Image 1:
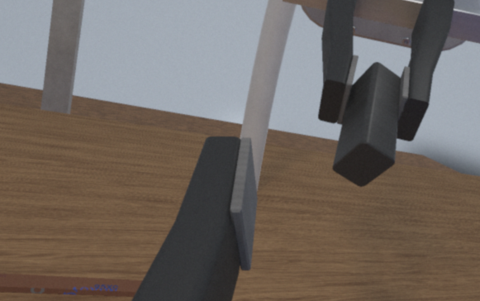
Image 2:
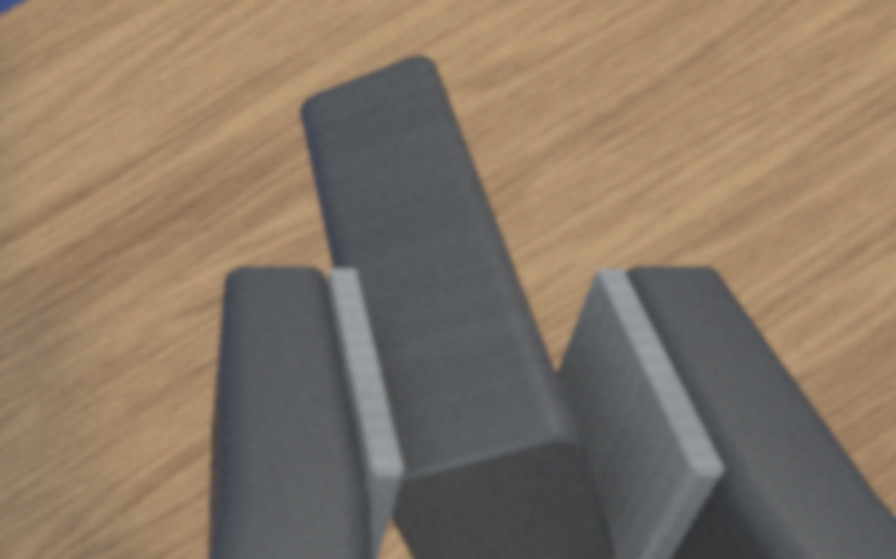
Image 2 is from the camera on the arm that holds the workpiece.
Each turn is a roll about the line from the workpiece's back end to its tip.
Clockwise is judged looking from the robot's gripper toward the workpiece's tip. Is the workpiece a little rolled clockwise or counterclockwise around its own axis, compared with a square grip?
counterclockwise
